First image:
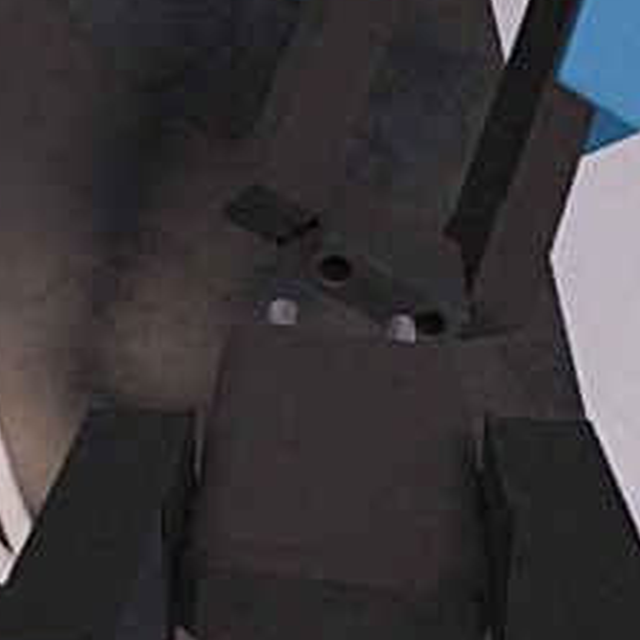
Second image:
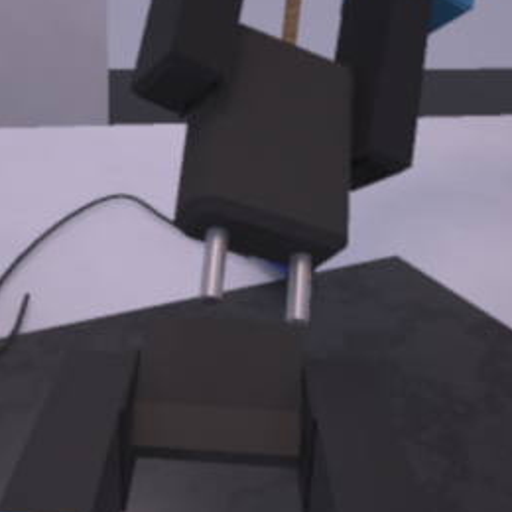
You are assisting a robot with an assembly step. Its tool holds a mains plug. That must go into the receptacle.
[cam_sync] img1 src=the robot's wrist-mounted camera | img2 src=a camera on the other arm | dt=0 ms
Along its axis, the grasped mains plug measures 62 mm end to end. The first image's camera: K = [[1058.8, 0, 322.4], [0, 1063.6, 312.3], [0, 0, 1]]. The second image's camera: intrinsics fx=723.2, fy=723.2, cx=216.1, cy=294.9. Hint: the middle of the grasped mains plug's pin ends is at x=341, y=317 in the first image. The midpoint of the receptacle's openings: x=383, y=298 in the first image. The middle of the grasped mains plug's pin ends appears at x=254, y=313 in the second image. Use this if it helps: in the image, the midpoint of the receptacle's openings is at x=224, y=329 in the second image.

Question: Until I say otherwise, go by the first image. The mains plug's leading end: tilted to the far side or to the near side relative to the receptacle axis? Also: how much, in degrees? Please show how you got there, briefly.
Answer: Leading end at x=341, y=317
50 mm back along its center line: x=336, y=541
If it were straight, that would be at x=336, y=555
The difference has a component of 13.3 px to the near side
At about 5.82 px/mm, that's 13.3 / 5.82 = 2.3 mm
Its back end leans asin(2.3 / 50) = 3° that way, so its leading end points to the far side
So: far side, 3°
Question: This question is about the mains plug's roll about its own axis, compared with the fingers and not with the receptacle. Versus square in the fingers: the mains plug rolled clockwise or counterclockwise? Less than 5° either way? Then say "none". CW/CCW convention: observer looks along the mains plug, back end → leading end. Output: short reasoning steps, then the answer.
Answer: Across its leading end, its midline runs from x=269, y=307 to x=413, y=326
Square in the fingers, that would run from x=269, y=315 to x=414, y=319
So it's rolled about 7° clockwise
So: clockwise
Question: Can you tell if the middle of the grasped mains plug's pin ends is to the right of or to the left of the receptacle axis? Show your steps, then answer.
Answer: Leading end at x=341, y=317, receptacle at x=383, y=298
Gap along the axis ≈ 5.2 mm
Pushed straight in, it lands at x=342, y=298
Its miss has a component of 41.0 px left
Scale that way ≈ 6.12 px/mm
Offset = 41.0 / 6.12 = 6.7 mm
So: left
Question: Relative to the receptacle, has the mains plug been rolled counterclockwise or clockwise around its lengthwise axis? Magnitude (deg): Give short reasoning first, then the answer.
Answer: Across its leading end, its midline runs from x=269, y=307 to x=413, y=326
Matched to the receptacle, that would run from x=280, y=281 to x=400, y=351
So it's rolled about 25° counterclockwise
So: counterclockwise, 25°
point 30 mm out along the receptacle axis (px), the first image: x=387, y=418
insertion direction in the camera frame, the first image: [0.03, -0.57, 0.82]
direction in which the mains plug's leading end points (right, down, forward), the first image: [0.03, -0.53, 0.85]
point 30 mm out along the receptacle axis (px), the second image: x=234, y=194
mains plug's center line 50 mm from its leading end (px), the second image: x=272, y=104
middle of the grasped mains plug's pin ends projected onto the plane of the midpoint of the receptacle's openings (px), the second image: x=253, y=338
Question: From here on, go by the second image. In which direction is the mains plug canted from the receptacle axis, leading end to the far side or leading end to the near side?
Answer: far side
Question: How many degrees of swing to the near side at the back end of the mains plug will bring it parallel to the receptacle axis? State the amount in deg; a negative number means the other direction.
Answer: -2
